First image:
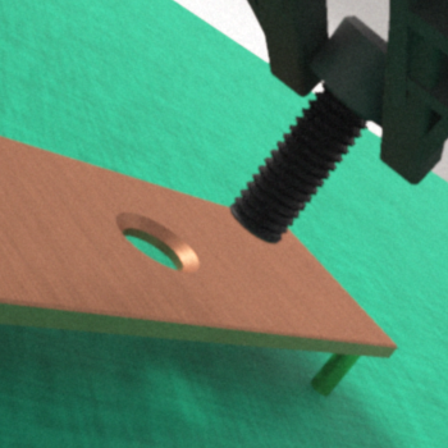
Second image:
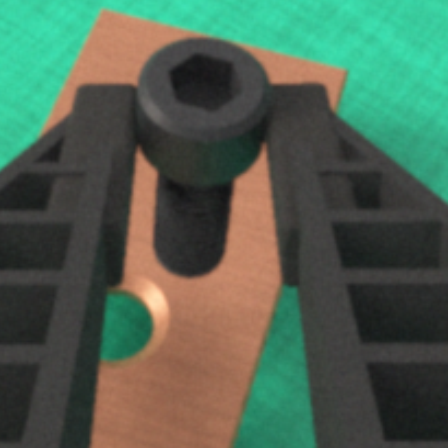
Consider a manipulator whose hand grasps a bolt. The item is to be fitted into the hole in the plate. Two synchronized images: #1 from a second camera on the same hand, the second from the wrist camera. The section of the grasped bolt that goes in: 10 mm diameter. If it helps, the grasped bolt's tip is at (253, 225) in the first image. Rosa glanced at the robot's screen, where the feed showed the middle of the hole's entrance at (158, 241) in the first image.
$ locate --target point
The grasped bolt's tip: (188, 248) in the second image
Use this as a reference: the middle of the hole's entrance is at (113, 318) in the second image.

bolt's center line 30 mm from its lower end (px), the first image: (370, 72)
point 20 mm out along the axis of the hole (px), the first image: (225, 141)
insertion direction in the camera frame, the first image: [-0.60, 0.74, 0.31]
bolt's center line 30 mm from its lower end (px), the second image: (202, 107)
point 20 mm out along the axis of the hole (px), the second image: (110, 237)
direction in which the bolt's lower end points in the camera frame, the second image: [-0.05, 0.67, 0.74]
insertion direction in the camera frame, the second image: [-0.02, 0.67, 0.74]
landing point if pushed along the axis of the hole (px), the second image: (187, 294)
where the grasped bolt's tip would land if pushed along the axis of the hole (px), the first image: (214, 280)

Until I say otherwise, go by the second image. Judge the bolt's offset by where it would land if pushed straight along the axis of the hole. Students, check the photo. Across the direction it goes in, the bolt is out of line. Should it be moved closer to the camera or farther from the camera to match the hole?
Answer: Closer

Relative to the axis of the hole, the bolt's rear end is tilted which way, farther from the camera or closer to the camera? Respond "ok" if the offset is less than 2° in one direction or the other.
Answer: ok

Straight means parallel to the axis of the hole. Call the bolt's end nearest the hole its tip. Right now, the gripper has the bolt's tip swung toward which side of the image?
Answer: Left

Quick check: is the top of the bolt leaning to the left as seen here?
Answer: No.
